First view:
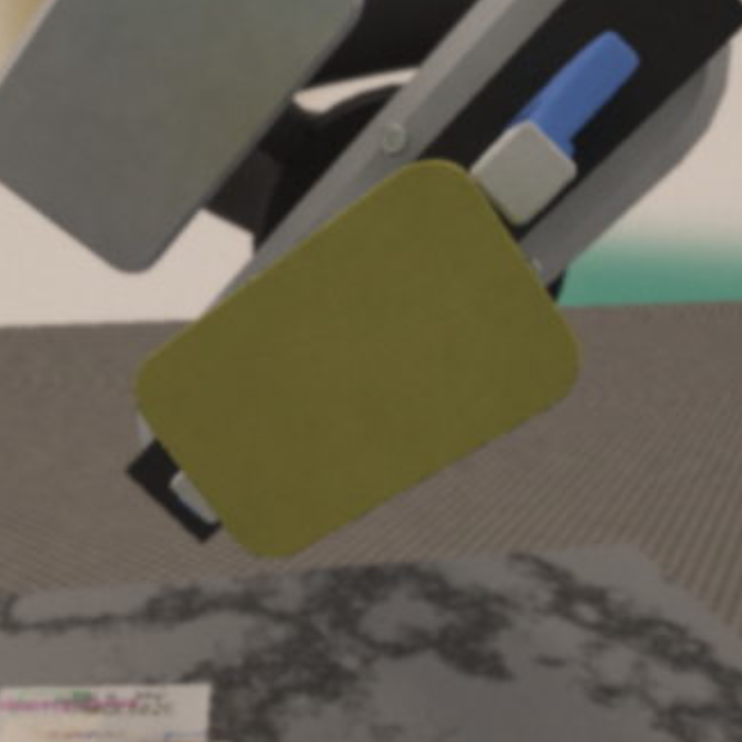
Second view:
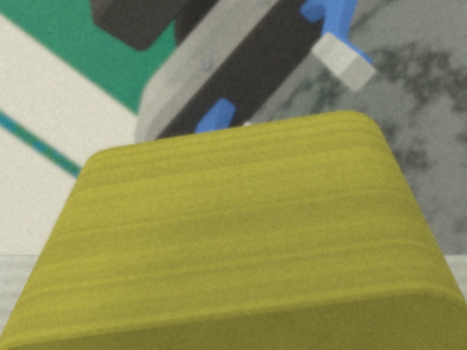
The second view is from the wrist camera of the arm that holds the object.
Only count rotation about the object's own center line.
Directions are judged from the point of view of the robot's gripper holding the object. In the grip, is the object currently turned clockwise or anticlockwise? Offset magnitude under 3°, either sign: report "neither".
anticlockwise
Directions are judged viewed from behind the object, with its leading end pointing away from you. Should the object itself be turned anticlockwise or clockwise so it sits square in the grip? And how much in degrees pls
clockwise, 11°
